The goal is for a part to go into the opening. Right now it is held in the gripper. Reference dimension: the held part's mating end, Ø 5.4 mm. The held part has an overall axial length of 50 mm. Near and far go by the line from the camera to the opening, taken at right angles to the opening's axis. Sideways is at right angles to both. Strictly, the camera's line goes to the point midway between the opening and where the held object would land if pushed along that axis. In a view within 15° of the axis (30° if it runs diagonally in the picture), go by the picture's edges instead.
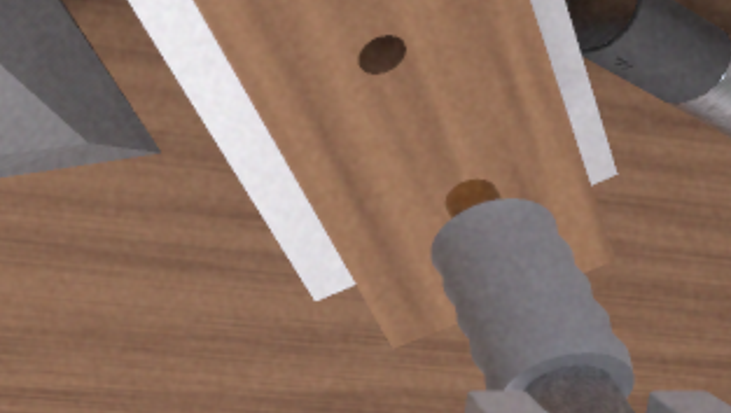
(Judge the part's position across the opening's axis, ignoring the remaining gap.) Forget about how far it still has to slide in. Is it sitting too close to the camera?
No
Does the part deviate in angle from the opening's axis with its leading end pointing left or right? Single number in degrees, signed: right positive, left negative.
4
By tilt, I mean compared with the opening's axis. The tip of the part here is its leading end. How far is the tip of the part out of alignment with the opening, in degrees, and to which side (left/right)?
4 degrees, right
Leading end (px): (470, 197)
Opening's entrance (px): (382, 55)
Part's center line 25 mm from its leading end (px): (561, 384)
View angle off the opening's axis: 42 degrees
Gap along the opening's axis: 25.3 mm
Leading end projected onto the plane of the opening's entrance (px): (388, 60)
